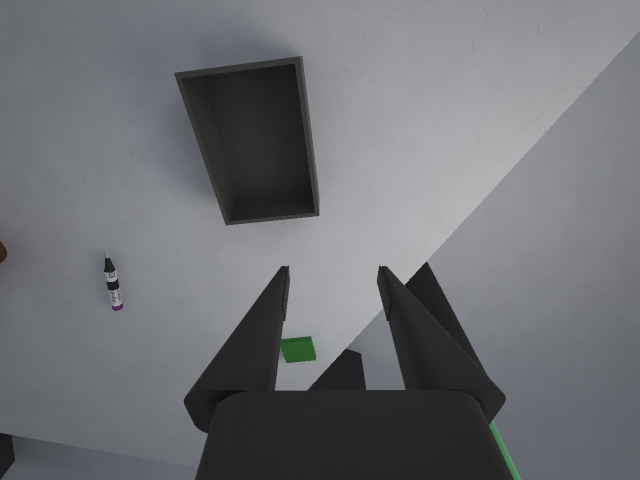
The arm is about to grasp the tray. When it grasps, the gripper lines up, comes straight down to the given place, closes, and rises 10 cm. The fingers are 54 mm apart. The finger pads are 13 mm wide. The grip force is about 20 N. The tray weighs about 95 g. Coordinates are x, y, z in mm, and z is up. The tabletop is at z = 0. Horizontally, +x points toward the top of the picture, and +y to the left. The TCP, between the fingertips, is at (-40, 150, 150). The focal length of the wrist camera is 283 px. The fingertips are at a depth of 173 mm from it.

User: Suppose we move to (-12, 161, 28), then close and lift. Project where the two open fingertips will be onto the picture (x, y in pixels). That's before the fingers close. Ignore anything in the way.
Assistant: (286, 162) and (345, 163)

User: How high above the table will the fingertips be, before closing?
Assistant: 28 mm

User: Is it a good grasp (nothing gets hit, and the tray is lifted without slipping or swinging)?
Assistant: Yes
